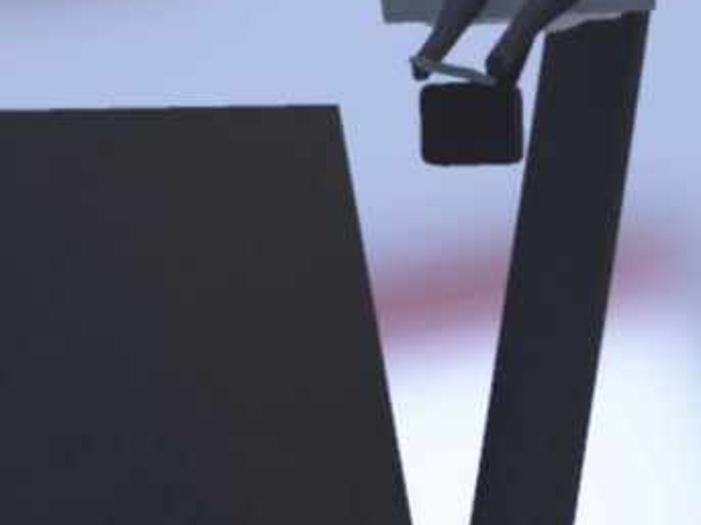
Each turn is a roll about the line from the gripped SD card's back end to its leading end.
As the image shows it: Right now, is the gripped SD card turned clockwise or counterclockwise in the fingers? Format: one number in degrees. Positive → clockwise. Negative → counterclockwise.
13
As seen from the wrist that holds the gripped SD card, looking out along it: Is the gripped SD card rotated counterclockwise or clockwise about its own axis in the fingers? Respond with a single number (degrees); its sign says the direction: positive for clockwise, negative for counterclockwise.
-13
